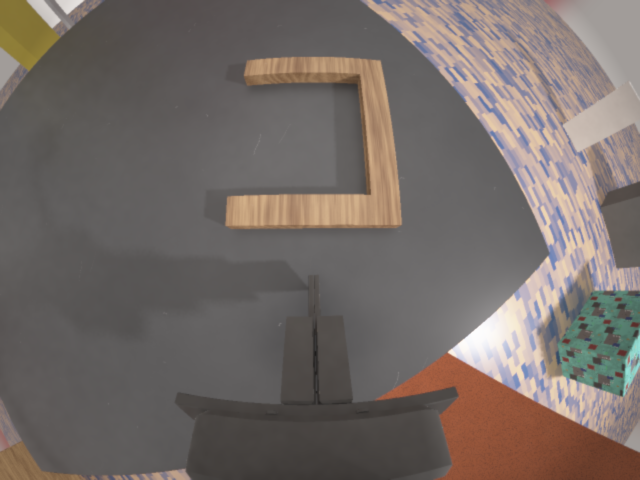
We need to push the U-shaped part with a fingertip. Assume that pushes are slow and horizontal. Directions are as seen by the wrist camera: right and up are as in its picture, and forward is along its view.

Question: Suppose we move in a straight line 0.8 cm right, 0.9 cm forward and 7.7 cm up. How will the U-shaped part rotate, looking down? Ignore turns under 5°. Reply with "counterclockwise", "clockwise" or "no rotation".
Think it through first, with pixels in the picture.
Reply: The push goes from (314, 284) to (326, 169).
In the picture, it goes mostly up.
The center of mass is at (333, 129).
The push's line passes through the center of mass.
Pushing up, through the center of mass, slides it with almost no turn.
Answer: no rotation
